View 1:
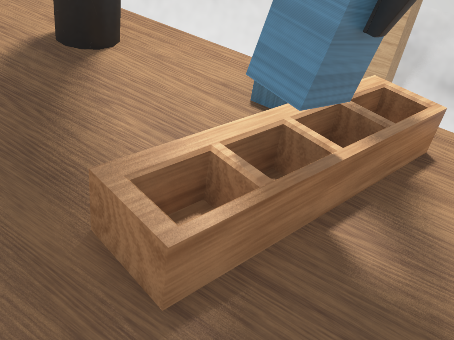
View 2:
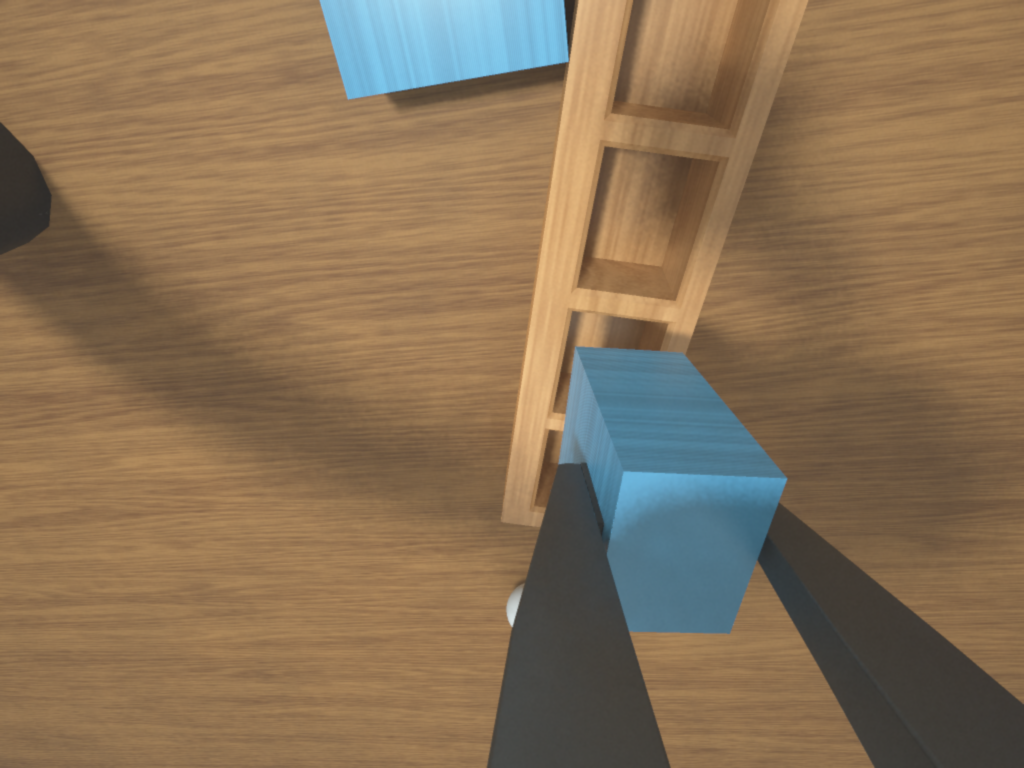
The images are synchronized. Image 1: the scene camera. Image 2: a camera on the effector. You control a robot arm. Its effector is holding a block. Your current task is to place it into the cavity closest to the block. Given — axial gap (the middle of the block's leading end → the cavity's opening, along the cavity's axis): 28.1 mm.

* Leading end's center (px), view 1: (299, 88)
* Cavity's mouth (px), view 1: (279, 146)
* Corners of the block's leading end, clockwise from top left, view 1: (245, 74), (299, 70), (350, 101), (299, 111)
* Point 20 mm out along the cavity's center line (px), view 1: (289, 107)
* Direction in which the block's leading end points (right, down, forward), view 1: [-0.31, 0.80, 0.52]
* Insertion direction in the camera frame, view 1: [-0.14, 0.81, 0.57]
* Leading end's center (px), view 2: (617, 413)
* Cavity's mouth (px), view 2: (607, 373)
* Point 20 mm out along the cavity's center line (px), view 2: (612, 409)
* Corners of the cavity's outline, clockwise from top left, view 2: (572, 313), (669, 326), (637, 426), (552, 415)
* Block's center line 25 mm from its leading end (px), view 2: (638, 462)
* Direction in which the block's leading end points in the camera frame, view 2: [-0.04, -0.44, 0.90]
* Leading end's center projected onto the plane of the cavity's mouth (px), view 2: (609, 361)
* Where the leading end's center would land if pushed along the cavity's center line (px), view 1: (285, 143)
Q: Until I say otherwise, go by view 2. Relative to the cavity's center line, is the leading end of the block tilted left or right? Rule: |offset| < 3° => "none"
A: Left
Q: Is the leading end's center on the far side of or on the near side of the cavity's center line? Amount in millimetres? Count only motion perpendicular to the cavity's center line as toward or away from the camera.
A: 4.4 mm to the near side
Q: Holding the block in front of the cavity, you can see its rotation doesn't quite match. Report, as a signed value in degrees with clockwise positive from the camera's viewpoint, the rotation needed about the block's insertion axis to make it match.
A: +1.9 degrees
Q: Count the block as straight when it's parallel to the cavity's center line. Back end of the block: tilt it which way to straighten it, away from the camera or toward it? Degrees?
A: Away from the camera, 6.7°
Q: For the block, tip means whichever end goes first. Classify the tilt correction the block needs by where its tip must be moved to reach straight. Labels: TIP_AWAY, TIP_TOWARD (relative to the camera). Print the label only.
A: TIP_TOWARD
